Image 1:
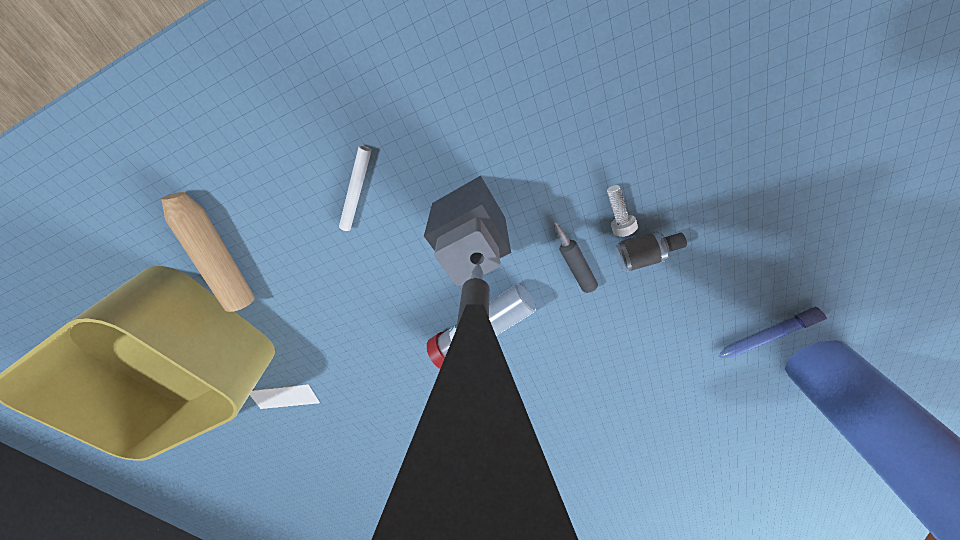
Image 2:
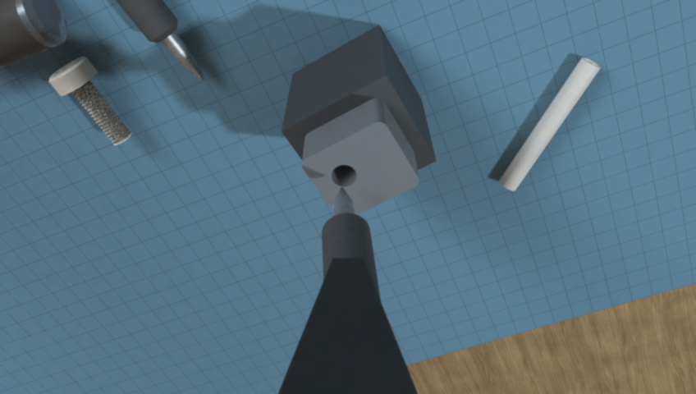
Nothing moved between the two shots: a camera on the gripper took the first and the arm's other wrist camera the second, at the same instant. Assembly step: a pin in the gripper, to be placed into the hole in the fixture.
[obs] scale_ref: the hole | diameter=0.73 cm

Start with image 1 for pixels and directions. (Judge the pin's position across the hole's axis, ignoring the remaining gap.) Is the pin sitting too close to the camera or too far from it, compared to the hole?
Too close
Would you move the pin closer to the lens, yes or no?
No
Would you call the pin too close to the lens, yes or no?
Yes
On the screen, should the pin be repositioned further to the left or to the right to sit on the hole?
It should be repositioned further to the left.
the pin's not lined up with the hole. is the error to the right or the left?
to the right
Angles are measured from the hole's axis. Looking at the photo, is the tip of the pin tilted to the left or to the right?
To the right.
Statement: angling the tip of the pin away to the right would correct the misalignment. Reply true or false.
false
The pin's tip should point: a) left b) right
a
